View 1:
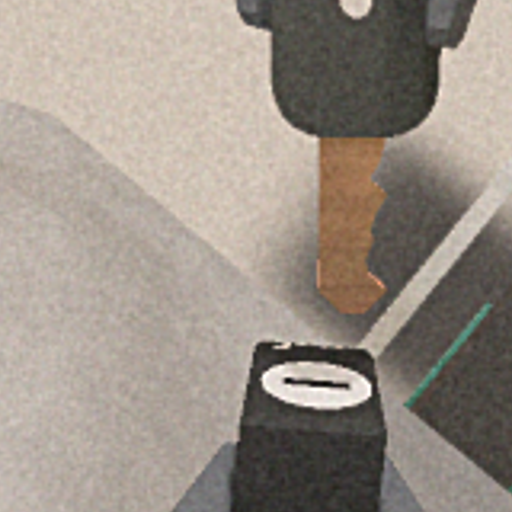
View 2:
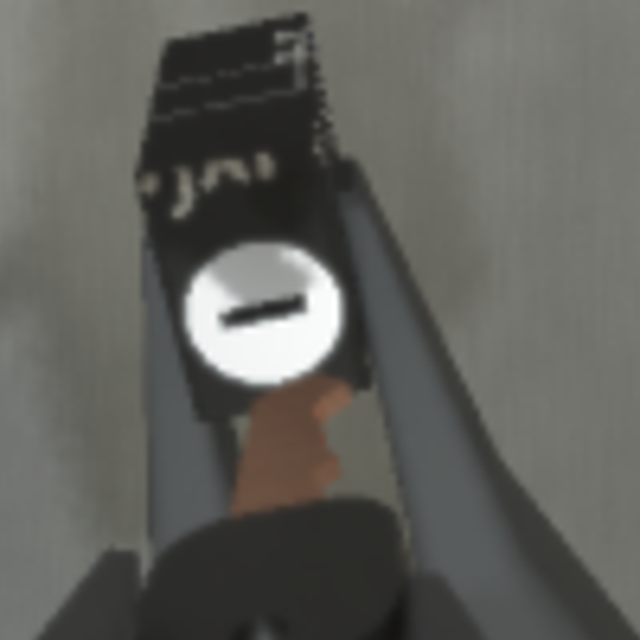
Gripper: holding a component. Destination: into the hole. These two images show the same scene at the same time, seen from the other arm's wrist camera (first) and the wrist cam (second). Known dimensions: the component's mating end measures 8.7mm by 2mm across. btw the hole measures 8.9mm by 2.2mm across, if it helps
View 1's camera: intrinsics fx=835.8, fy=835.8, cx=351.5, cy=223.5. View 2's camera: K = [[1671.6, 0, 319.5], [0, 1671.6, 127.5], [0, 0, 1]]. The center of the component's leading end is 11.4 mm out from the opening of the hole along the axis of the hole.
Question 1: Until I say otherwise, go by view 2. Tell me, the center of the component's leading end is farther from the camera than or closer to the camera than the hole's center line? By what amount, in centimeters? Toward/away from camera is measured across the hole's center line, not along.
Farther, 0.2 cm

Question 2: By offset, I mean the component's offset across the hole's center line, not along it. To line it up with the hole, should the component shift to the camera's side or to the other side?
the camera's side

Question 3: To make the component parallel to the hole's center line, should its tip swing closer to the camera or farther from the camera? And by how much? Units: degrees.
Farther, 1 deg

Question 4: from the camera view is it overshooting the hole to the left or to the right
to the right

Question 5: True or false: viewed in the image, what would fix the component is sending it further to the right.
False

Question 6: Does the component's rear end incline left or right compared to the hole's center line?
Left

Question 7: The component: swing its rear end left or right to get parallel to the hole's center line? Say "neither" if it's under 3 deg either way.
Right
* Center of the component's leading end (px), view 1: (352, 311)
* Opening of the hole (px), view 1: (316, 383)
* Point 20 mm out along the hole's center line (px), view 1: (332, 238)
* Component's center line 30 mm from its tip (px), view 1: (355, 71)
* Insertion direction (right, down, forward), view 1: [-0.11, 0.97, 0.21]
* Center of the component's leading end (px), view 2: (305, 385)
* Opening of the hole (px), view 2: (263, 312)
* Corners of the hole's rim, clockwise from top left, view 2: (216, 311), (306, 293), (311, 313), (221, 331)
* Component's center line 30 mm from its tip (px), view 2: (275, 582)
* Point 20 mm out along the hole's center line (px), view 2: (262, 412)
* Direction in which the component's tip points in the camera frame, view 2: [0.07, -0.34, 0.94]
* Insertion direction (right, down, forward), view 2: [-0.03, -0.32, 0.95]
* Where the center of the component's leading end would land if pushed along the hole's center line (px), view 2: (303, 330)
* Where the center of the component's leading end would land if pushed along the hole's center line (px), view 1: (342, 394)
